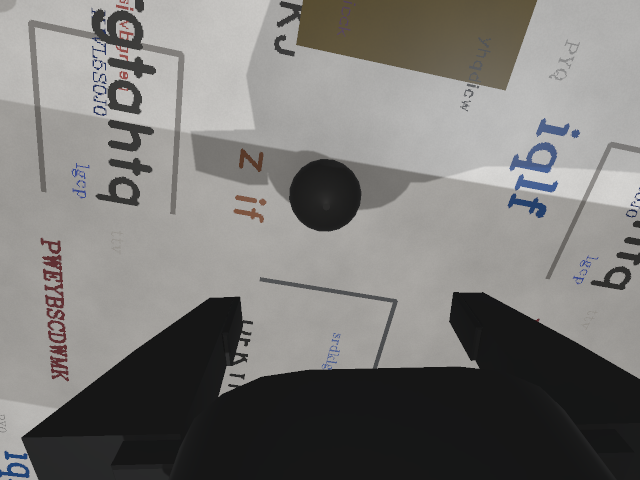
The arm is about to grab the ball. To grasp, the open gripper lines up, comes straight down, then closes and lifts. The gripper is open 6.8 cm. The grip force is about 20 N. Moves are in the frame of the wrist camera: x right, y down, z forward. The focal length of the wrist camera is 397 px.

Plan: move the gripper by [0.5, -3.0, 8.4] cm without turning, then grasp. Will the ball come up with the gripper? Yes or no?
No
